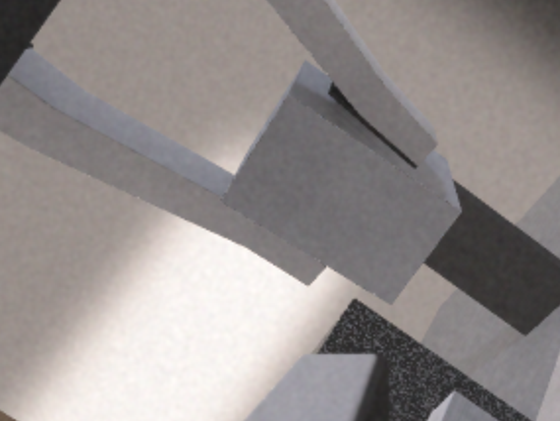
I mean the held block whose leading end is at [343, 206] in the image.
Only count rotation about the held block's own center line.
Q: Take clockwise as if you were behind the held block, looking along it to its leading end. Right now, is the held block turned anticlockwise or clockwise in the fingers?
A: clockwise
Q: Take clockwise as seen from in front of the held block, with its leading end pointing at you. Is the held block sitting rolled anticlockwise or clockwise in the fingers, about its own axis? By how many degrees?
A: anticlockwise, 7°
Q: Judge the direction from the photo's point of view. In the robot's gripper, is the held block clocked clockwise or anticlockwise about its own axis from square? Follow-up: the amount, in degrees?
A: anticlockwise, 7°
